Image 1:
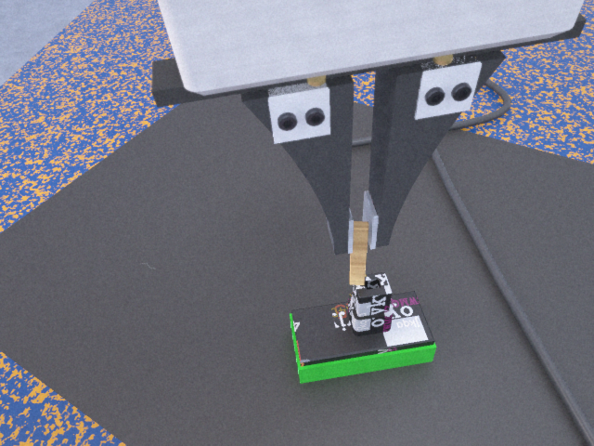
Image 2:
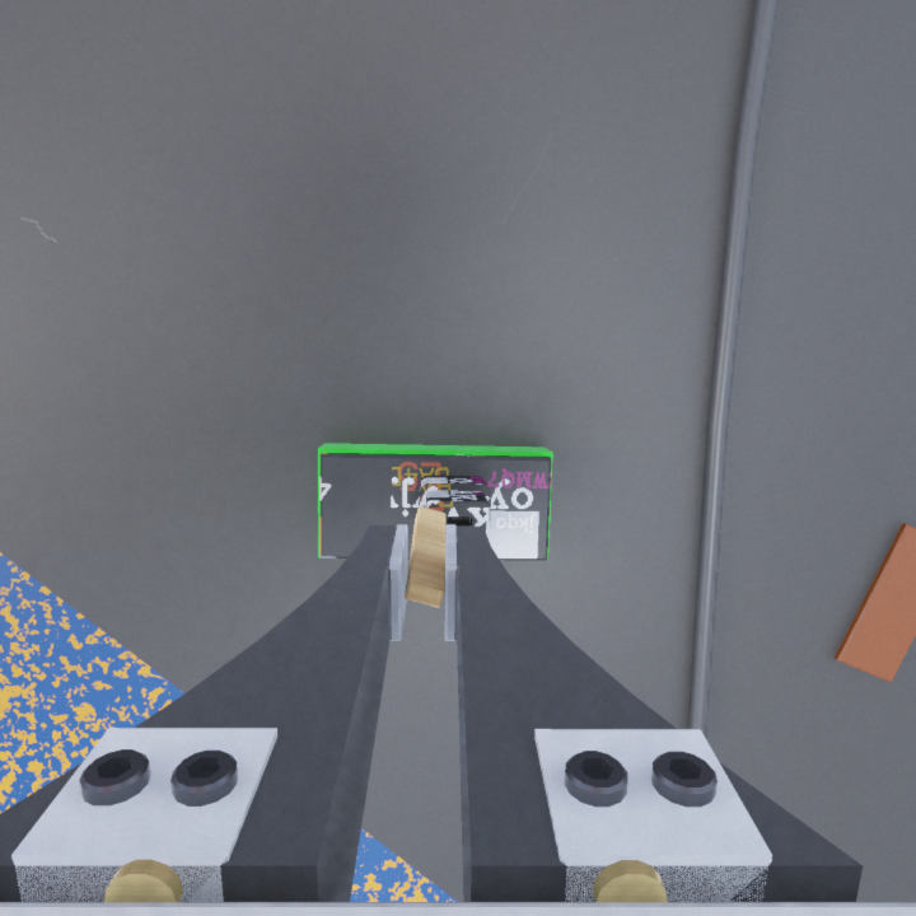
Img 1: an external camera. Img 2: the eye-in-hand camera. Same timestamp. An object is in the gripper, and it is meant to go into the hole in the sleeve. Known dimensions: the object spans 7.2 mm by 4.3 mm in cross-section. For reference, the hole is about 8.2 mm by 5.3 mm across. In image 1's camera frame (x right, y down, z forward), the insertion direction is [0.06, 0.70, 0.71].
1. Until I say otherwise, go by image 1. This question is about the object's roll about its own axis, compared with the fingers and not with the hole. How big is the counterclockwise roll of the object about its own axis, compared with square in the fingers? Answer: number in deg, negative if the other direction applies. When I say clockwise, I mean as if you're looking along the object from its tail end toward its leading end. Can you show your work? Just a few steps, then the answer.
Across its leading end, its midline runs from [350, 281] to [363, 282]
Square in the fingers, that would run from [350, 282] to [363, 280]
So it's rolled about 15° clockwise
So: -15

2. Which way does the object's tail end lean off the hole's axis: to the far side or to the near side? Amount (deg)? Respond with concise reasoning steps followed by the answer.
Leading end at [356, 281]
30 mm back along its center line: [358, 246]
If it were straight, that would be at [359, 239]
The difference has a component of 6.3 px to the near side
At about 1.68 px/mm, that's 6.3 / 1.68 = 3.8 mm
Its tail end leans asin(3.8 / 30) = 7° that way, so its leading end points to the far side
So: near side, 7°

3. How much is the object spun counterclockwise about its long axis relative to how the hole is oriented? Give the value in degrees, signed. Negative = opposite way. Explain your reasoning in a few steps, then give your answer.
Across its leading end, its midline runs from [350, 281] to [363, 282]
Matched to the hole, that would run from [350, 282] to [363, 280]
So it's rolled about 15° clockwise
So: -15

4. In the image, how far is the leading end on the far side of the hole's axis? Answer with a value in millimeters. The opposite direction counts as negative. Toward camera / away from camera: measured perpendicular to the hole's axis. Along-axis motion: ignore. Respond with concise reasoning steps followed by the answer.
Image 1: leading end at [356, 281], hole at [372, 284]
Image 2: leading end at [430, 516], hole at [457, 526]
Let g be the gap along the axis, d the offset away from image 1's camera, and s the offset to the right in image 1
s ≈ -7.5 mm
In image 1 it looks 0.4 mm out along the axis: 0.61 g + 0.79 d + 0.02 s = 0.4
In image 2 it looks -4.0 mm out along the axis: 0.23 g - 0.83 d + 0.51 s = -4.0
Solving: g = 0.5 mm, d = 0.3 mm
So: 0.3

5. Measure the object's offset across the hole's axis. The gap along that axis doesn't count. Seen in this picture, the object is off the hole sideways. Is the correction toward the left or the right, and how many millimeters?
Toward the right, 7.5 mm

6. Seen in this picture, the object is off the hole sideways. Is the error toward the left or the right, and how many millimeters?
Toward the left, 7.5 mm

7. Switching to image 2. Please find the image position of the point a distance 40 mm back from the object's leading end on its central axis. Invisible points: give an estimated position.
[425, 582]

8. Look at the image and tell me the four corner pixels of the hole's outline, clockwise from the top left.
[441, 516], [473, 516], [473, 536], [441, 536]

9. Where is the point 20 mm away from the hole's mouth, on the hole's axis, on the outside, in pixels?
[462, 546]

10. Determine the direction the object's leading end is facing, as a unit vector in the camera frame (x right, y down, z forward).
[-0.01, -0.25, 0.97]

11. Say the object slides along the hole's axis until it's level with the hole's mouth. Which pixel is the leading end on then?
[430, 516]

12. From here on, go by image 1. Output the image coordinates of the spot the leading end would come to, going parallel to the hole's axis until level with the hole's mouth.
[356, 282]

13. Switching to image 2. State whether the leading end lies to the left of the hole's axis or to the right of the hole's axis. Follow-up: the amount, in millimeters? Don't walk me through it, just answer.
left, 7.0 mm

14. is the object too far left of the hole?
yes
